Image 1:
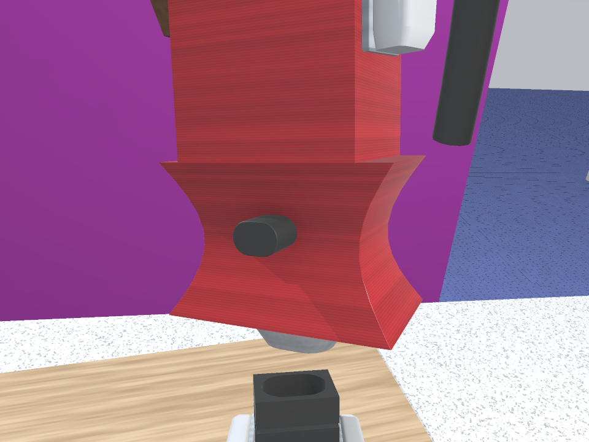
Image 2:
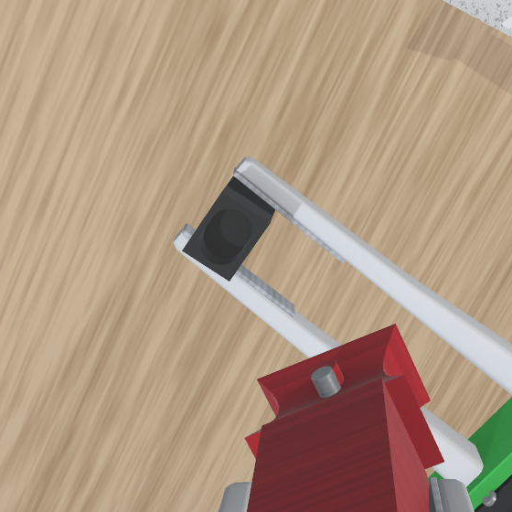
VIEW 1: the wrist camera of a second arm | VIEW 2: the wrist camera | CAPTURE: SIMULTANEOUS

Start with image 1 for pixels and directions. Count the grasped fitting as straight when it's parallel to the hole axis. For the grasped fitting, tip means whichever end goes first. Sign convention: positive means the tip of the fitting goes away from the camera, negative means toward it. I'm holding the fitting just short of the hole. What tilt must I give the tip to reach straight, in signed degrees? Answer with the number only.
-2
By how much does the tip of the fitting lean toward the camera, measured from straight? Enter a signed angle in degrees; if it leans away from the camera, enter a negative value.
-2°
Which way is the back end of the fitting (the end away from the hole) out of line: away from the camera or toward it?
Toward it
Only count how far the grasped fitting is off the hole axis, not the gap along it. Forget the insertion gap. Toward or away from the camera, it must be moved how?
Away from the camera
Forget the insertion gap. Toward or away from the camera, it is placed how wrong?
Too much toward the camera
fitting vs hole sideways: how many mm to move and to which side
1.3 mm, left
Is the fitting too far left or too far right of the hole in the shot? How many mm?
Right, 1.3 mm
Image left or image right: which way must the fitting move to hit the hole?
Image left
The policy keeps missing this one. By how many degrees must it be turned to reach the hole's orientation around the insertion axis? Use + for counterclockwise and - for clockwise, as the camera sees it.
32°
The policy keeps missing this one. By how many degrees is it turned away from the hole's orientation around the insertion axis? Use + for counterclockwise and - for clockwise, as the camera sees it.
-32°
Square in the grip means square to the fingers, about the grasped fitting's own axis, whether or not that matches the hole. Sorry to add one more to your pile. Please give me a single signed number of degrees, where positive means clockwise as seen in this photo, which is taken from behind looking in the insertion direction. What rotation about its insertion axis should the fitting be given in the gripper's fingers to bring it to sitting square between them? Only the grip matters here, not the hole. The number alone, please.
23
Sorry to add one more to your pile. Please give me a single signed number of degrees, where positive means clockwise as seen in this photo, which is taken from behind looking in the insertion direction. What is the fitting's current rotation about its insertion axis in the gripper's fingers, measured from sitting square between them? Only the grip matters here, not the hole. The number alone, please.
-23
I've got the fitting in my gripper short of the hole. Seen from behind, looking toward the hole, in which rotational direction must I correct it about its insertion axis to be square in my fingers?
Clockwise
